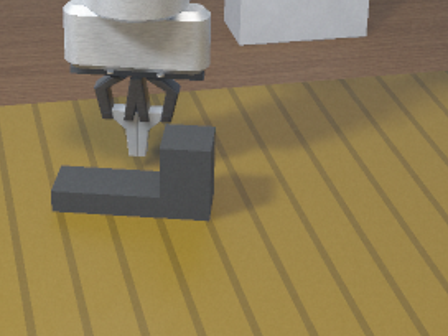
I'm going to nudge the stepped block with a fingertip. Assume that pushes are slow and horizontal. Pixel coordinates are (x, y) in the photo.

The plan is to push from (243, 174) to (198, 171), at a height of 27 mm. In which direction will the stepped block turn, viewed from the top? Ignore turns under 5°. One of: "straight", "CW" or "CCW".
straight

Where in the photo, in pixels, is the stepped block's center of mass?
(156, 179)

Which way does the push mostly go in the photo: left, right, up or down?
left
